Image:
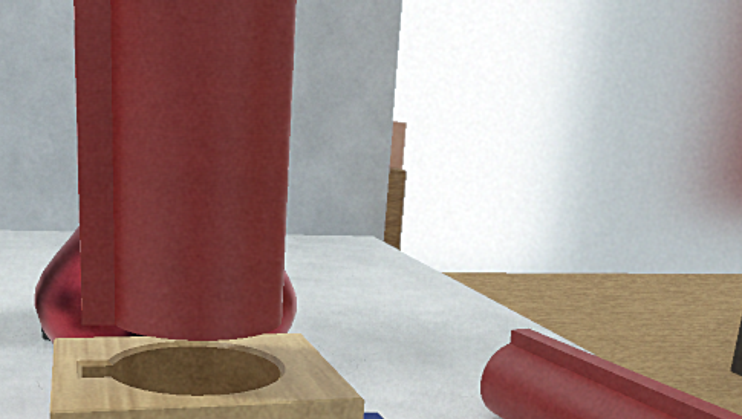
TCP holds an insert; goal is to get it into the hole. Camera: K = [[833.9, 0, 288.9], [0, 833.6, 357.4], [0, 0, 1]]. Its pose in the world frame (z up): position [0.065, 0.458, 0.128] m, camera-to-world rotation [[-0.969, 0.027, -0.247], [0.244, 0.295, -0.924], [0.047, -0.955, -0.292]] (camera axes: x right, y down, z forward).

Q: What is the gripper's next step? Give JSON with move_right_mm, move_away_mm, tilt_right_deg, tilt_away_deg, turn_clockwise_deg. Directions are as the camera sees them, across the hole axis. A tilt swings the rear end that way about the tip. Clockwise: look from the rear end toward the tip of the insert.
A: {"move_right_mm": 0.0, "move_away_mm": 0.0, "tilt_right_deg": 0, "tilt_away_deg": 0, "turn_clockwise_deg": 0}

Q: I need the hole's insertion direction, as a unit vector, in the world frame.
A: [0.00, 0.00, -1.00]

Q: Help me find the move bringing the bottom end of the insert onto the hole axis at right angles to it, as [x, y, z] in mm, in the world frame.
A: [0.0, 0.0, 0.0]
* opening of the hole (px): [196, 365]
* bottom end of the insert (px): [197, 317]
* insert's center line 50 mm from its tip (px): [201, 56]
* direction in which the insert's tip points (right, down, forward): [-0.05, 0.96, 0.29]
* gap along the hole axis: 10.2 mm
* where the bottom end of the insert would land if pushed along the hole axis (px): [196, 365]
